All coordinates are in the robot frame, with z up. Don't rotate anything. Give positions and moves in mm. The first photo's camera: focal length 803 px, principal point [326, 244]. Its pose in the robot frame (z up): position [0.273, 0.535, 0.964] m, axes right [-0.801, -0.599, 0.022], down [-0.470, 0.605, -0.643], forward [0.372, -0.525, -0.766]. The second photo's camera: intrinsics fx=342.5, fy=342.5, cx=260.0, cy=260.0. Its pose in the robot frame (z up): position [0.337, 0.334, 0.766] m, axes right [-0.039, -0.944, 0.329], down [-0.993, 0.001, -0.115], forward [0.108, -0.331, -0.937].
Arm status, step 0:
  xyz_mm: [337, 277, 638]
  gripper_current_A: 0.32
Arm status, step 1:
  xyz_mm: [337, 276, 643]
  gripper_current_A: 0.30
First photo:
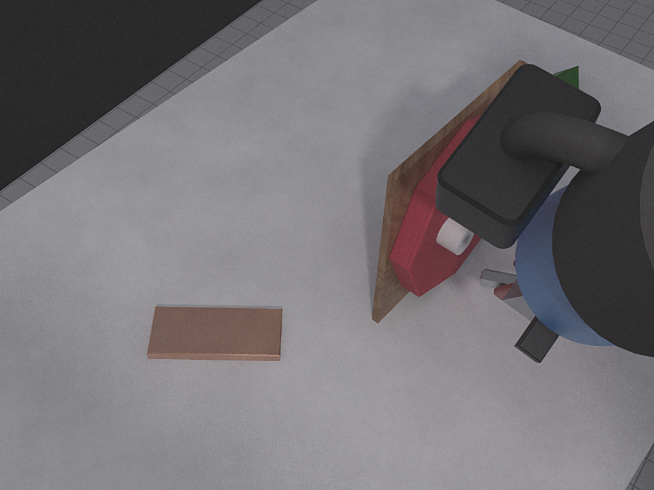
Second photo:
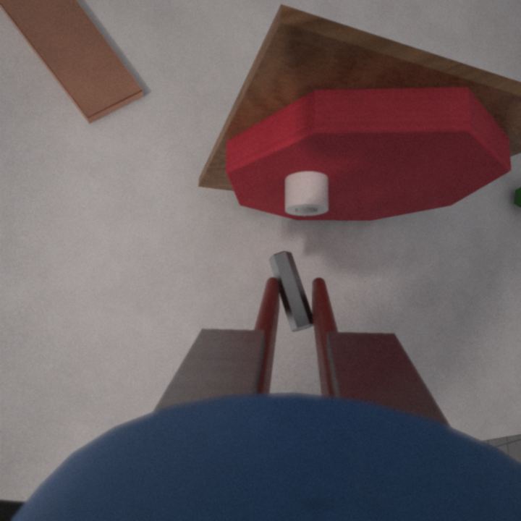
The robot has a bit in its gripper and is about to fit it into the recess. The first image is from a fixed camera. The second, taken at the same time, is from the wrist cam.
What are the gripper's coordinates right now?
[337, 276, 643]
